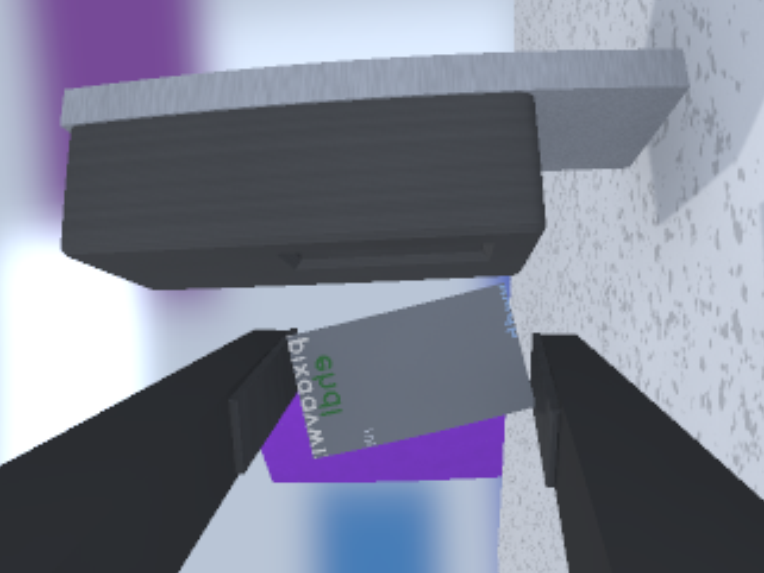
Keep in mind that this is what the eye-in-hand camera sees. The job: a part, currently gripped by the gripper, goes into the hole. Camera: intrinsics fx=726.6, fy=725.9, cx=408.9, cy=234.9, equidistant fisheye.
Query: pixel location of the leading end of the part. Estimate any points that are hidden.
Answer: (398, 314)
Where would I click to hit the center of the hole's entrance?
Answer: (387, 257)
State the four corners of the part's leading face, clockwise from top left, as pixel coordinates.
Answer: (286, 336), (503, 282), (501, 293), (303, 341)
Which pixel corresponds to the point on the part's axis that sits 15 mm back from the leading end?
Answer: (417, 394)
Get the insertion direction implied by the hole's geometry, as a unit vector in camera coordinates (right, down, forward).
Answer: [-0.04, -0.98, 0.22]
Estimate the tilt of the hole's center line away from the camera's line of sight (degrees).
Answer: 79
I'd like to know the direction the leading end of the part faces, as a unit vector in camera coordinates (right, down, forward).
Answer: [-0.23, -0.94, 0.23]
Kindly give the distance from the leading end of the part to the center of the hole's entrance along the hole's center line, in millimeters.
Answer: 15.6
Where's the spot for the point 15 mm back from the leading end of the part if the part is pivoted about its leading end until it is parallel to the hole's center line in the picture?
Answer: (401, 396)
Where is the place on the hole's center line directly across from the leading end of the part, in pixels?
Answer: (390, 327)
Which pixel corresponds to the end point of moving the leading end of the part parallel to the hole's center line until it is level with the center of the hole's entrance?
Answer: (395, 231)
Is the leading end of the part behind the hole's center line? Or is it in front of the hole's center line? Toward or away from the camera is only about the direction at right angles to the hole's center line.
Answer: in front
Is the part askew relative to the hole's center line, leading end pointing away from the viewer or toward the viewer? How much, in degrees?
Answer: 1 degree away
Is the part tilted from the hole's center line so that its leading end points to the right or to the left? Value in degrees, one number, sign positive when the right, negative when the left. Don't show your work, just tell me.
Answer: -11
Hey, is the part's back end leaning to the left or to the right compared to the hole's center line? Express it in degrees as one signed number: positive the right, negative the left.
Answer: +11
